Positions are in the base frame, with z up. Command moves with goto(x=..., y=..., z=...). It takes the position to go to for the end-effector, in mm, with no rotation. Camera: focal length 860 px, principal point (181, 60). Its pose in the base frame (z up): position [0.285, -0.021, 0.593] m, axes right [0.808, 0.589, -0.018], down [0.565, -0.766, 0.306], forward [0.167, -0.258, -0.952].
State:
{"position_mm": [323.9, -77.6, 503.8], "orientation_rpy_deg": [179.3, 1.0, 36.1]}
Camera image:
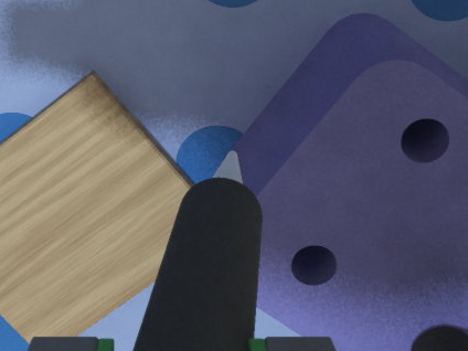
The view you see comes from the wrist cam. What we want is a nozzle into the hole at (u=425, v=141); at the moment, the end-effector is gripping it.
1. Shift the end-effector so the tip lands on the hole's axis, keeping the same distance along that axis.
goto(x=355.3, y=-51.0, z=503.8)
